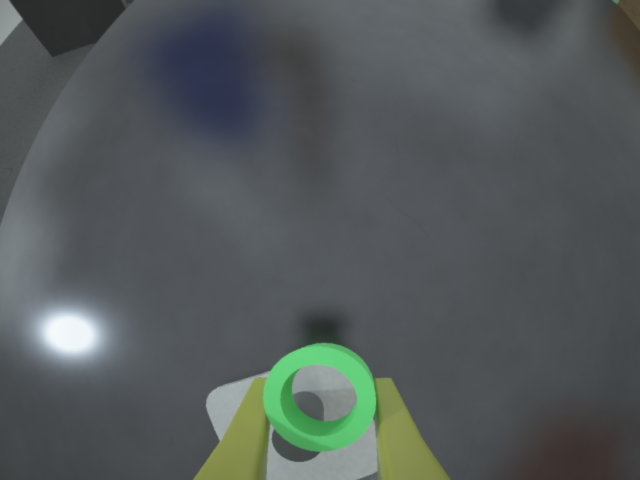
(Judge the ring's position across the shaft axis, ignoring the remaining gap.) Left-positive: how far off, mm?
-7.2 mm

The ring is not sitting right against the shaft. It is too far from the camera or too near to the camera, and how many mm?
Too near to the camera, by 22.0 mm.

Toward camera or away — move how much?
22.0 mm away from the camera.

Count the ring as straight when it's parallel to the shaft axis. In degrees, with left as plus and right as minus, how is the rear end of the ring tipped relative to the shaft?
+8°

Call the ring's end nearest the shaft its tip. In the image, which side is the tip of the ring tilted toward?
Right

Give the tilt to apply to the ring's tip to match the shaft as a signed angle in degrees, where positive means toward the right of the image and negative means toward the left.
-8°
